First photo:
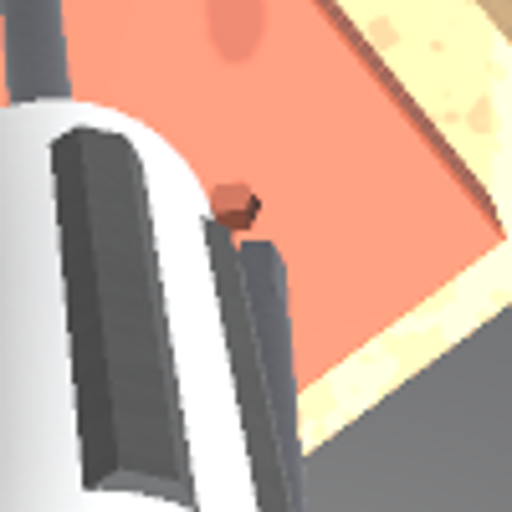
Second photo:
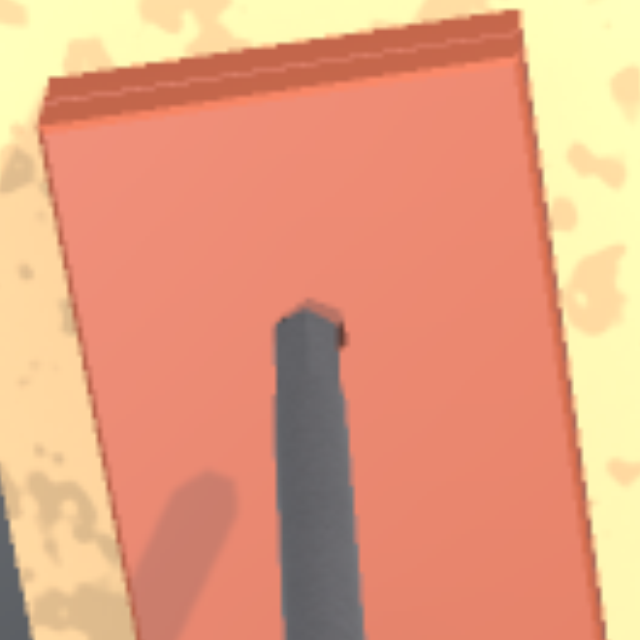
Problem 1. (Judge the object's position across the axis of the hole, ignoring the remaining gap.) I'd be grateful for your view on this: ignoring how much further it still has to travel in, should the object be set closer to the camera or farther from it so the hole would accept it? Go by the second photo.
farther
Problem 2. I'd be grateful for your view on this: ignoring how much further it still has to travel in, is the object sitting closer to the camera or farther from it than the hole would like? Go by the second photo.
closer
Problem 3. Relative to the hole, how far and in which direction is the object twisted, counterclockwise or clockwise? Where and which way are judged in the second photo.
It's twisted 8° clockwise.
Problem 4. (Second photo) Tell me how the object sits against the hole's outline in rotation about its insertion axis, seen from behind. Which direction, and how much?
Clockwise, 8 degrees
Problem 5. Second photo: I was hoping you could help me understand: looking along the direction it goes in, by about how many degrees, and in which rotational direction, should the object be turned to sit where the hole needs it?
8° counterclockwise
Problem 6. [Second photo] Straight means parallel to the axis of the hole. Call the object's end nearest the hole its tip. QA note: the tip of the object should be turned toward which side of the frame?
Right
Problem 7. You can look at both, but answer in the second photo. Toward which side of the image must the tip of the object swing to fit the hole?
Right
